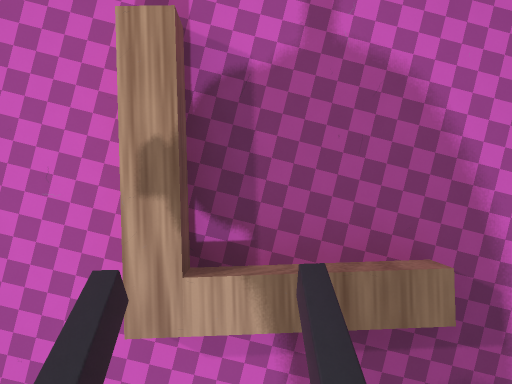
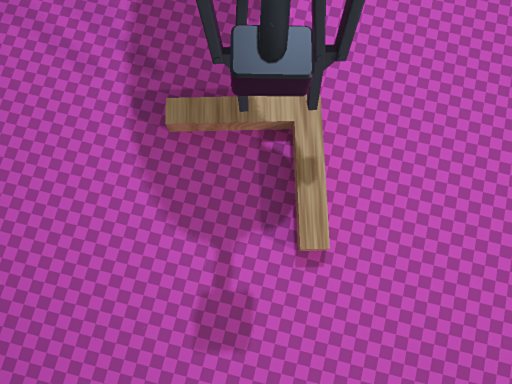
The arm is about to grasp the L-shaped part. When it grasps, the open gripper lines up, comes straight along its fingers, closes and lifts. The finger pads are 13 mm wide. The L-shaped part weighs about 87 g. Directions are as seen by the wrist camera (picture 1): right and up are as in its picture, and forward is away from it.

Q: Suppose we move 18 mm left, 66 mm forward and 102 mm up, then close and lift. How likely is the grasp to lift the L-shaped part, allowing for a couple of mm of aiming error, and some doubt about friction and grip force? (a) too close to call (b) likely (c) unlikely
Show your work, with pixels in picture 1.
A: Open fingertips: (136, 19) and (239, 17)
Their height above the table: 18 mm
Way in: a finger hits the L-shaped part at (132, 38).
Answer: c

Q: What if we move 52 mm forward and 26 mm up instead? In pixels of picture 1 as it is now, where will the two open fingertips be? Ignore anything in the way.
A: (170, 188) and (283, 185)

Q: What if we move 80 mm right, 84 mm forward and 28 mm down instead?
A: (347, 299) and (439, 295)

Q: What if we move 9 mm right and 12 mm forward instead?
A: (169, 275) and (322, 270)
